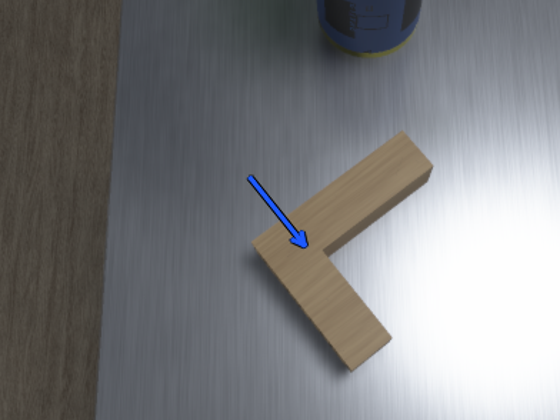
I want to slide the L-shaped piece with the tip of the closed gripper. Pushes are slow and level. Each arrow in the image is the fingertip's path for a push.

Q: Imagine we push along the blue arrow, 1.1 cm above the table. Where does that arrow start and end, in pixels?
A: From (250, 178) to (304, 245)

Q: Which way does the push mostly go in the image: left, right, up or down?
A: down

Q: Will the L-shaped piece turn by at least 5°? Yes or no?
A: Yes
